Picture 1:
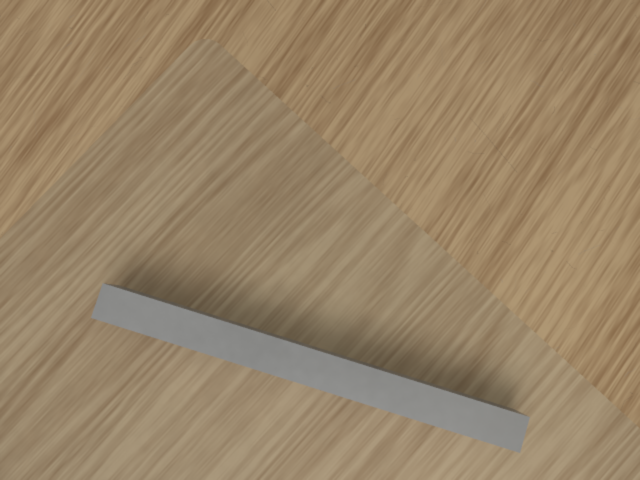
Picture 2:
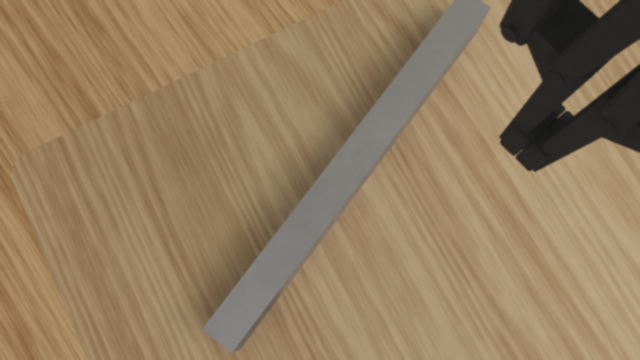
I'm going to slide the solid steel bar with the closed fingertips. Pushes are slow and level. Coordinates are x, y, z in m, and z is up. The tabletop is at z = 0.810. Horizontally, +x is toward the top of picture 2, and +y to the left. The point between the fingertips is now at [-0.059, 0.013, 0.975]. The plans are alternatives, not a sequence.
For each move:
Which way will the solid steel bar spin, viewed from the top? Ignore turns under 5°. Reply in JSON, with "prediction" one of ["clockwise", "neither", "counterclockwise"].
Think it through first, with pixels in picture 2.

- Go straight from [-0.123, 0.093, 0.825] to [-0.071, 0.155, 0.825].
Center of mass: [353, 165]
Path: [299, 333] to [188, 237]
Looking along the push, its line passes 0.092 m left of the center of mass.
Pushing on the left turns it clockwise.
Answer: {"prediction": "clockwise"}

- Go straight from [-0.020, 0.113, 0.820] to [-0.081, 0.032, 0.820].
Center of mass: [353, 165]
Path: [266, 152] to [407, 256]
Looking along the push, its line passes 0.023 m right of the center of mass.
Pushing on the right turns it counterclockwise.
Answer: {"prediction": "counterclockwise"}

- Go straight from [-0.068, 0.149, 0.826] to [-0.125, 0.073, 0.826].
Center of mass: [353, 165]
Path: [199, 232] to [335, 337]
Looking along the push, its line passes 0.083 m right of the center of mass.
Pushing on the right turns it counterclockwise.
Answer: {"prediction": "counterclockwise"}
